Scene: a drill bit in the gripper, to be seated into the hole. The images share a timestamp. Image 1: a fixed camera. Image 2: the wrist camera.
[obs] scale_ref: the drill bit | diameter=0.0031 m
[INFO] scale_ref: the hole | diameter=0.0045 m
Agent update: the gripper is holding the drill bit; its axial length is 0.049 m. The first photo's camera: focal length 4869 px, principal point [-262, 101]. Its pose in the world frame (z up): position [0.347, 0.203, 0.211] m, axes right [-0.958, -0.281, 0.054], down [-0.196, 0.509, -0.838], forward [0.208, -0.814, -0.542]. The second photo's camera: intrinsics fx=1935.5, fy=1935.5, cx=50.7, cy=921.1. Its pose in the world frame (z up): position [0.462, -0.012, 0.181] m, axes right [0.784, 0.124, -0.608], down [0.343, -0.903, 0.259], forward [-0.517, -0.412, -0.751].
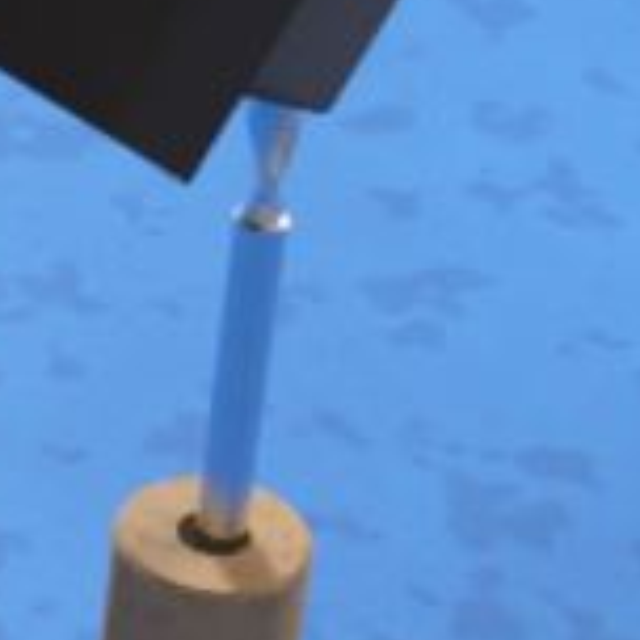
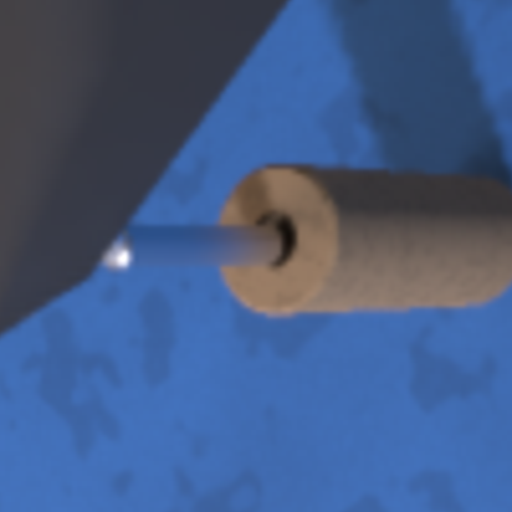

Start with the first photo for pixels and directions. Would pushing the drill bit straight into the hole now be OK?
Yes. It's lined up and straight, so push it straight in.
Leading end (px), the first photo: [221, 526]
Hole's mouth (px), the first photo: [213, 532]
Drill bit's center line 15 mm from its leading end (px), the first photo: [248, 317]
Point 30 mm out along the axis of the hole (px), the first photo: [271, 103]
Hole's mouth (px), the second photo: [273, 239]
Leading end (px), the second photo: [268, 245]
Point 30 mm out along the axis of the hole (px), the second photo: [51, 236]
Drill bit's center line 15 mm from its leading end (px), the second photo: [166, 245]
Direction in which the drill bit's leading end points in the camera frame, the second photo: [0.60, -0.26, 0.75]
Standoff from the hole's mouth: 0 mm
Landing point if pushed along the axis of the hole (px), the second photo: [269, 245]
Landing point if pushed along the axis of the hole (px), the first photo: [221, 528]
